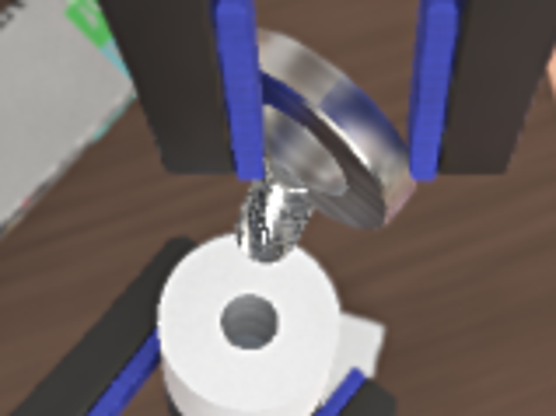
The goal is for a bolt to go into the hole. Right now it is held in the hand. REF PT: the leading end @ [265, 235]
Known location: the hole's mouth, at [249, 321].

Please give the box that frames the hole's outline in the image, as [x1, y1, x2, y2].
[220, 293, 278, 349]

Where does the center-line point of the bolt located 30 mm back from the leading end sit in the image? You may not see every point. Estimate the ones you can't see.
[311, 130]

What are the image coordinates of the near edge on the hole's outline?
[247, 349]

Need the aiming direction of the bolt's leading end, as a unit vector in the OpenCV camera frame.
[-0.16, 0.07, 0.98]

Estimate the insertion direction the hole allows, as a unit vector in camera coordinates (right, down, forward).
[-0.07, 0.12, 0.99]

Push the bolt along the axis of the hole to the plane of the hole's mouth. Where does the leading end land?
[260, 289]

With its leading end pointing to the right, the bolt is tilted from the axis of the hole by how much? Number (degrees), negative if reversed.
-5

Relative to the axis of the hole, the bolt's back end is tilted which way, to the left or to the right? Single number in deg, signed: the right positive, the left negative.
5

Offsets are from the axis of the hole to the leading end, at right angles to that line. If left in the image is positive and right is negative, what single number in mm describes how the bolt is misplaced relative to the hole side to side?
-0.8 mm

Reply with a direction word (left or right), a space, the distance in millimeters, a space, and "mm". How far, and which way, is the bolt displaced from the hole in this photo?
right 0.8 mm

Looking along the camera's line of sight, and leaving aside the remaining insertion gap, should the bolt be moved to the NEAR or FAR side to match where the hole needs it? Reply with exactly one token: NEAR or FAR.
NEAR

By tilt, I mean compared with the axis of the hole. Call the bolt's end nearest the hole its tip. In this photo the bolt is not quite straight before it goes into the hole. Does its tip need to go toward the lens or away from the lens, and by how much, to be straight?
Toward the lens, 3°

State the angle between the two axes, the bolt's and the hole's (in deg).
6°

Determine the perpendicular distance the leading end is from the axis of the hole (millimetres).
3.7 mm
